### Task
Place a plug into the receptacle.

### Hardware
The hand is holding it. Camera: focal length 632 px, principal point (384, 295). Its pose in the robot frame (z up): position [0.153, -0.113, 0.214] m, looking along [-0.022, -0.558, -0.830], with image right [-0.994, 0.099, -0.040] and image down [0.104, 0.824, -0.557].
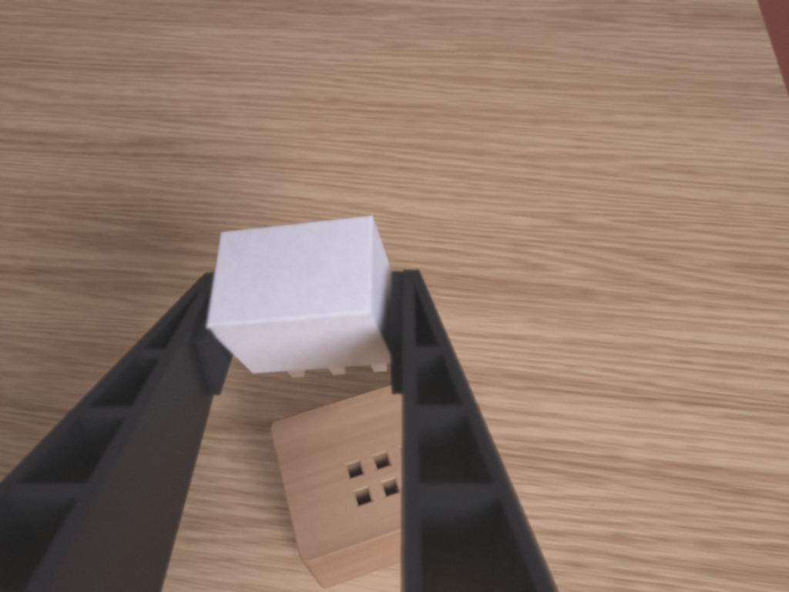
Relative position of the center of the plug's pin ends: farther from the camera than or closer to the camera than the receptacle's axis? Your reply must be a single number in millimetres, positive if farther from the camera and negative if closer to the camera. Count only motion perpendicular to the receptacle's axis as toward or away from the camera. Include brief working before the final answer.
Tip at (339, 349), receptacle at (386, 473)
Gap along the axis ≈ 68.2 mm
Pushed straight in, it lands at (363, 466)
Its miss has a component of 10.4 px farther from the camera
Scale that way ≈ 3.49 px/mm
Offset = 10.4 / 3.49 = 3.0 mm
So: 3.0
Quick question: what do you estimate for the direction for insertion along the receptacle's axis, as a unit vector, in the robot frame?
[0.00, 0.00, -1.00]
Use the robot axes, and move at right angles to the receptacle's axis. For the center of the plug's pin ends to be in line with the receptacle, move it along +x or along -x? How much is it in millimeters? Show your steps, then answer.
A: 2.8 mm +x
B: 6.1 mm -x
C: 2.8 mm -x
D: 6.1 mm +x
Move right ≈ 5.9 mm, along [-1.00, -0.07, 0.00]
Move farther from the camera ≈ -3.0 mm, along [0.07, -1.00, 0.00]
x: 5.9 × -1.0 + -3.0 × 0.07 = -6.1 mm
So: B
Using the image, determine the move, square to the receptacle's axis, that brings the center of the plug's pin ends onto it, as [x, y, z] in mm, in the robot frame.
[-6.1, 2.6, 0.0]
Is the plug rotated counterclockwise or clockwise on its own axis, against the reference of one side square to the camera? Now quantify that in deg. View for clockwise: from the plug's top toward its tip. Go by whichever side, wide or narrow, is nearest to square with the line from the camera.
Clockwise, 31°
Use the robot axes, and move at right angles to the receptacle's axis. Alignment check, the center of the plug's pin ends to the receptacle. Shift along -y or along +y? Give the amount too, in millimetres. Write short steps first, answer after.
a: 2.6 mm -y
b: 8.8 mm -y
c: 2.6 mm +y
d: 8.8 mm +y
Move right ≈ 5.9 mm, along [-1.00, -0.07, 0.00]
Move farther from the camera ≈ -3.0 mm, along [0.07, -1.00, 0.00]
y: 5.9 × -0.07 + -3.0 × -1.0 = 2.6 mm
So: c
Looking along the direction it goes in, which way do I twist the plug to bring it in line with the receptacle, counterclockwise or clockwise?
Twist it 19° counterclockwise.
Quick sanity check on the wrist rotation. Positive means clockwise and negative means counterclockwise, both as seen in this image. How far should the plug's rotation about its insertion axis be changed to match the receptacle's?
-19°
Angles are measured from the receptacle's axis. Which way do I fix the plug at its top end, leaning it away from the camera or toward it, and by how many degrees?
Away from the camera, 4°
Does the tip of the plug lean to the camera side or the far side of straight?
It leans to the far side, by 4°.
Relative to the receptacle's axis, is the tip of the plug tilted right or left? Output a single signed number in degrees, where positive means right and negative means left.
9
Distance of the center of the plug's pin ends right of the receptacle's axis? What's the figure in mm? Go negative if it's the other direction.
-5.9
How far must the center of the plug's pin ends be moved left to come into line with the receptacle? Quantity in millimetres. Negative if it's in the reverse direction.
-5.9
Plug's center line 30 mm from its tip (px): (291, 270)
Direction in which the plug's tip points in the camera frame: [0.18, 0.47, 0.86]
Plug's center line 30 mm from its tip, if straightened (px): (320, 254)
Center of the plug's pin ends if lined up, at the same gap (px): (372, 357)
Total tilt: 10°
